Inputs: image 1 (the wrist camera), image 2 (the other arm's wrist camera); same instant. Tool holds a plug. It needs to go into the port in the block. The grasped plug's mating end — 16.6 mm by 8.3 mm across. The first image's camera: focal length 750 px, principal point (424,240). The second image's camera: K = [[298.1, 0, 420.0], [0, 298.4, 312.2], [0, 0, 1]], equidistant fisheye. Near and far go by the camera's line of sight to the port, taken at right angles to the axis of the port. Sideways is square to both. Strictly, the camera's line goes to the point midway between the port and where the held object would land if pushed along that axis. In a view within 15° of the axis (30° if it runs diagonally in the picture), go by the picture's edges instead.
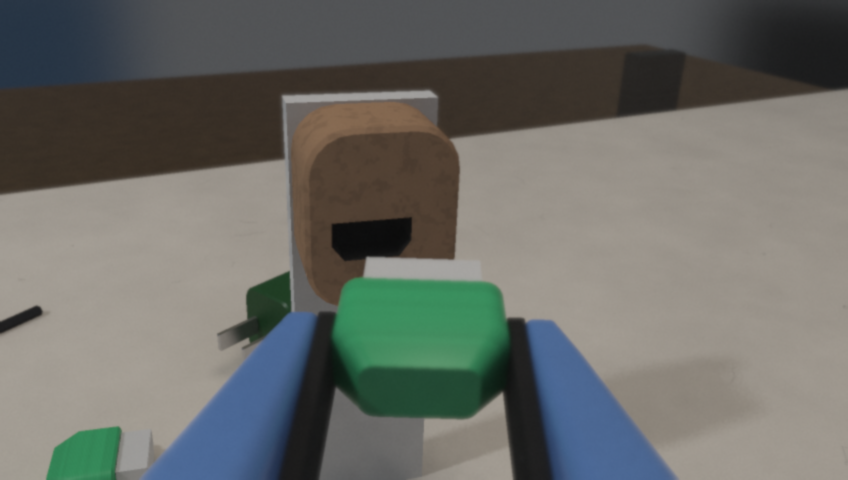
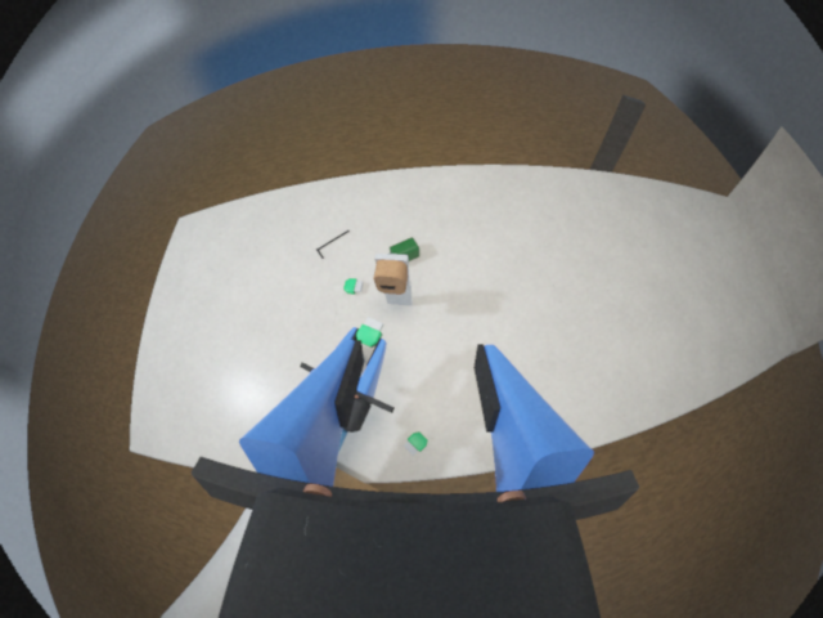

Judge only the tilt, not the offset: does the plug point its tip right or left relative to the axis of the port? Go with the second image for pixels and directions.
Right
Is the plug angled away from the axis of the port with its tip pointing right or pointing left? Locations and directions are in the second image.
Right
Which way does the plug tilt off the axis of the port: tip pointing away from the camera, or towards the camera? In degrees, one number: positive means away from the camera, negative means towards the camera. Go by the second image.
-8
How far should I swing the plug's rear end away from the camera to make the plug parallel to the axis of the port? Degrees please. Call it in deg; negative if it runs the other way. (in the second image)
-8
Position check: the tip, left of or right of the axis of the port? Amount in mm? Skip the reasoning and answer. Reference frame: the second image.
6 mm left
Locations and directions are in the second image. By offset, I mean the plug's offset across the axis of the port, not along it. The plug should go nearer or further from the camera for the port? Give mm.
Further, 12 mm.
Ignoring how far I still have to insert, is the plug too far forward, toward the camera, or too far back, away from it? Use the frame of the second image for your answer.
It's too far forward.
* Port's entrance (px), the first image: (372,239)
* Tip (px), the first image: (422,282)
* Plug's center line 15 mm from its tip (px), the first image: (420,341)
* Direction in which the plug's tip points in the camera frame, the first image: [0.02, -0.48, 0.88]
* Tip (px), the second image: (376,321)
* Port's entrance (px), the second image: (387,287)
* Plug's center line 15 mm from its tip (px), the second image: (369,334)
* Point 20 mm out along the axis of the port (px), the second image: (384,304)
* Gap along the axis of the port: 45 mm
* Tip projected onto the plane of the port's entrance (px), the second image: (383,281)
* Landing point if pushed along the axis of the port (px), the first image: (359,180)
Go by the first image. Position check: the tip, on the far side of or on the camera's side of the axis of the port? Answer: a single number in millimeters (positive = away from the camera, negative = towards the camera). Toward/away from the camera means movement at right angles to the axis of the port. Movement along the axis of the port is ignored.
-13
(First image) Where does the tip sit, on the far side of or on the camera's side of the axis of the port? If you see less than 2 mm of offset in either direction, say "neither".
Camera's side
